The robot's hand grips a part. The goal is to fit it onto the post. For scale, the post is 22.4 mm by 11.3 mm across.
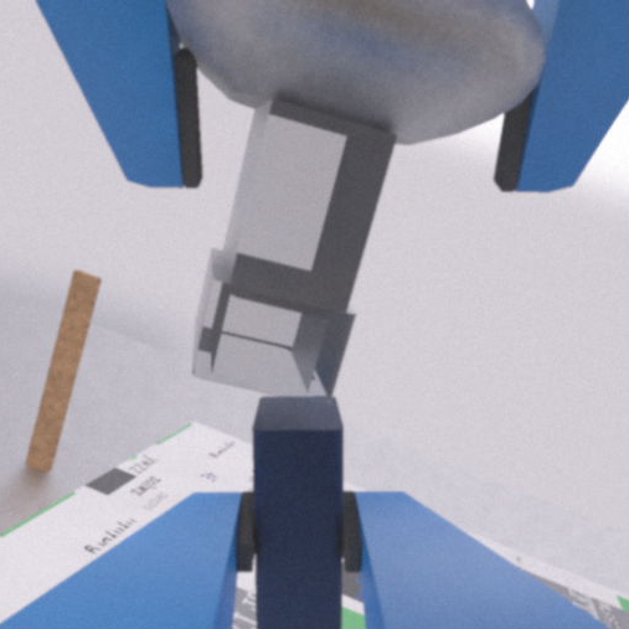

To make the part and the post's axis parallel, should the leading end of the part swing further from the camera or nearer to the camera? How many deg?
6 degrees nearer

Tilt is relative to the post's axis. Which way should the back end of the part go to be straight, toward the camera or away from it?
Away from the camera, by 6°.

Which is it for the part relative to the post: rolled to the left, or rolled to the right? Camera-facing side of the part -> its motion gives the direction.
right

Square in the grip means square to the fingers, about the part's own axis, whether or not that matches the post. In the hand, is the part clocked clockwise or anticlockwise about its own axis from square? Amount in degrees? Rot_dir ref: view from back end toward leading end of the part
7 degrees anticlockwise

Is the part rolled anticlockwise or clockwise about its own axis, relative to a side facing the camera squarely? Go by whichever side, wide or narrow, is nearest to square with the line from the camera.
anticlockwise

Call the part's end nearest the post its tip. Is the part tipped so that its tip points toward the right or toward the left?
Its tip points toward the left.

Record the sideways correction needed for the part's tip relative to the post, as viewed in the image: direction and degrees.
Right, 15°

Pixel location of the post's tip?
(297, 411)

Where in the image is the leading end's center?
(255, 361)

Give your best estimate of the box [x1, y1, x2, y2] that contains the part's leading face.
[191, 323, 331, 408]

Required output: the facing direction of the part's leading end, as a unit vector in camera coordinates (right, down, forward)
[-0.25, 0.91, 0.33]

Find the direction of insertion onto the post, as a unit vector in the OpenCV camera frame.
[0.01, 0.97, 0.24]

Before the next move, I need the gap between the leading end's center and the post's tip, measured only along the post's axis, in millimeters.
7

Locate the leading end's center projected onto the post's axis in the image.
(297, 361)

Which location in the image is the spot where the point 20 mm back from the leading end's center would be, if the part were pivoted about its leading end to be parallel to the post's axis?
(252, 206)
